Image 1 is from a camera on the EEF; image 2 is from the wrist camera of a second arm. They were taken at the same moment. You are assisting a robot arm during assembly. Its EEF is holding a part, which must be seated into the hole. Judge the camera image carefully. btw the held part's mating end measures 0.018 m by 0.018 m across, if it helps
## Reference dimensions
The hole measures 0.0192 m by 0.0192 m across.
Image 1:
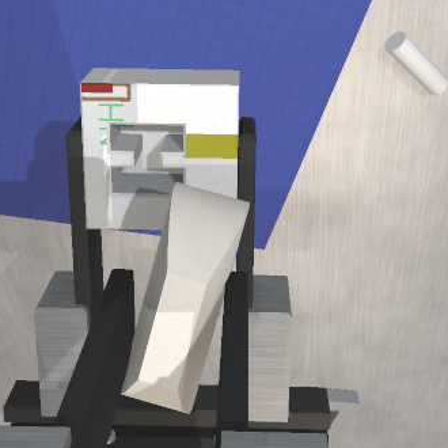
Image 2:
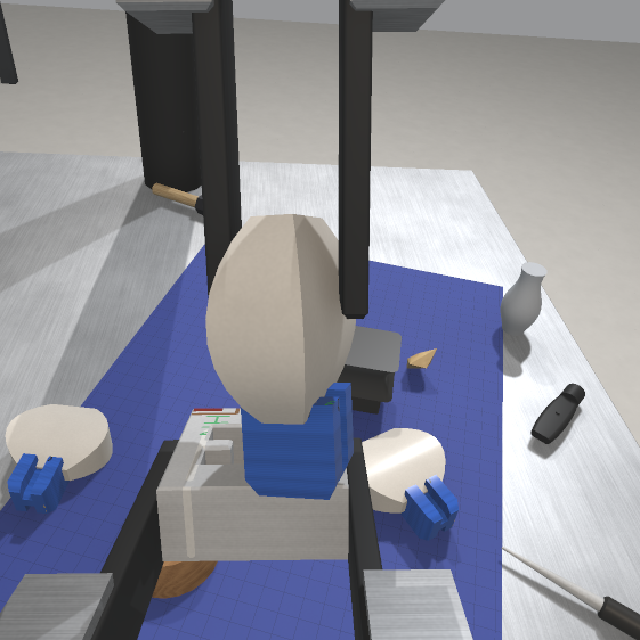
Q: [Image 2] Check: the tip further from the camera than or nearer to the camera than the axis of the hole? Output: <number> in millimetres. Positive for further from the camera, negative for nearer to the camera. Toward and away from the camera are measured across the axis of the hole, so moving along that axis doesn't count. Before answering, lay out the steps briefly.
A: Image 2: tip at (303, 483), hole at (245, 442)
Image 1: tip at (200, 247), hole at (146, 160)
Let g be the gap along the axis, d the offset away from image 2's camera, and s the offset to the right in image 2
s ≈ 12.4 mm
In image 2 it looks -9.0 mm out along the axis: 0.89 g + 0.46 d - 0.02 s = -9.0
In image 1 it looks 16.3 mm out along the axis: 0.36 g - 0.84 d - 0.41 s = 16.3
Solving: g = 2.7 mm, d = -24.3 mm
Answer: -24.3

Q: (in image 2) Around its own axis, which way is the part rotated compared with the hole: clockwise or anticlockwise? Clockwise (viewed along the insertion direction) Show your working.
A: Across its tip, its midline runs from (270, 481) to (337, 485)
Matched to the hole, that would run from (268, 485) to (337, 481)
So it's rolled about 14° clockwise
Answer: clockwise

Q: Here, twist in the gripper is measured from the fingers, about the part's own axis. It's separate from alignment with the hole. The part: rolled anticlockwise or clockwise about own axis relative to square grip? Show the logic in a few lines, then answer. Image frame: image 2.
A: Across its tip, its midline runs from (270, 481) to (337, 485)
Square in the fingers, that would run from (268, 485) to (337, 481)
So it's rolled about 14° clockwise
Answer: clockwise

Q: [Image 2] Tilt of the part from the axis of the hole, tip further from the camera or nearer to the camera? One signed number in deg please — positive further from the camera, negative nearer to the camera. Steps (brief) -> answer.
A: If it were straight, the part would be seen about 59° from end-on
It's seen about 68° from end-on
Its back end leans 68 - 59 = 9° further from the camera, so its tip points nearer to the camera
Answer: -9

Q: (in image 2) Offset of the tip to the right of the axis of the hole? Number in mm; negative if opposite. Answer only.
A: 12.4

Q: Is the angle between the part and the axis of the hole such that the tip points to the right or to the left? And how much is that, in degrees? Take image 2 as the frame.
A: right, 1 degree

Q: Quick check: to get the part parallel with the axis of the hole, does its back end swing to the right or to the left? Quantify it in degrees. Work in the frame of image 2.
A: right, 1 degree

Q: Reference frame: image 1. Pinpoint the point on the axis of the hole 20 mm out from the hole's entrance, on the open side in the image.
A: (135, 189)

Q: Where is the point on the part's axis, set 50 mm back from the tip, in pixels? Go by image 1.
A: (175, 323)

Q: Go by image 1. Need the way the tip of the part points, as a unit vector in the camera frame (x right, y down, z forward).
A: [0.06, -0.10, 0.99]

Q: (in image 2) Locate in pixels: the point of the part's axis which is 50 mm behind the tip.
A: (290, 238)

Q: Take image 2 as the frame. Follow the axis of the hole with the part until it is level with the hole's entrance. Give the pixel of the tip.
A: (303, 495)

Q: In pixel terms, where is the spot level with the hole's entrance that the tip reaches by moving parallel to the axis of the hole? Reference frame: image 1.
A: (201, 242)
